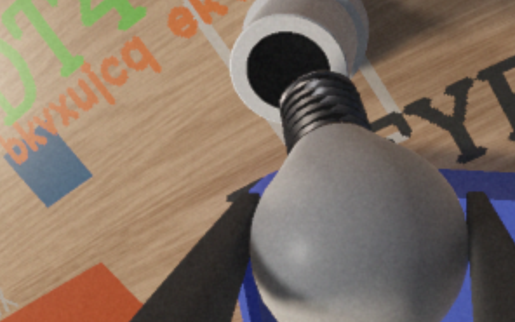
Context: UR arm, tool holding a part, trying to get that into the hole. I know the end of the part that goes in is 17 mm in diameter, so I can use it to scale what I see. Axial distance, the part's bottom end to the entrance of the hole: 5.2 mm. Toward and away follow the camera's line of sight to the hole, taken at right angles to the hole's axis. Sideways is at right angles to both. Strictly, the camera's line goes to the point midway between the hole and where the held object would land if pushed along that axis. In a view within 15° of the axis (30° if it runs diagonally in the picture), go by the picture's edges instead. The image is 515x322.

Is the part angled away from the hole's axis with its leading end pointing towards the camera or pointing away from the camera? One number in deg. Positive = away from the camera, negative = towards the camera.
-5
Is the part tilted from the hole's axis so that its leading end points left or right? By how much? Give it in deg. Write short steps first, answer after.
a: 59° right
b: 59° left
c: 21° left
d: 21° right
Leading end at (318, 101)
50 mm back along its center line: (377, 307)
If it were straight, that would be at (267, 265)
The difference has a component of 123.5 px right
At about 6.84 px/mm, that's 123.5 / 6.84 = 18.1 mm
Its rear end leans asin(18.1 / 50) = 21° that way, so its leading end points left
Answer: c
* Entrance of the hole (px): (287, 72)
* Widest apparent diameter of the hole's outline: 86 px
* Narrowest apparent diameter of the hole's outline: 78 px
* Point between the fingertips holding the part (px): (362, 202)
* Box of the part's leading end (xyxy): [281, 71, 355, 130]
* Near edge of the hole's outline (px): (302, 34)
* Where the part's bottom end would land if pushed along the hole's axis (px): (322, 90)
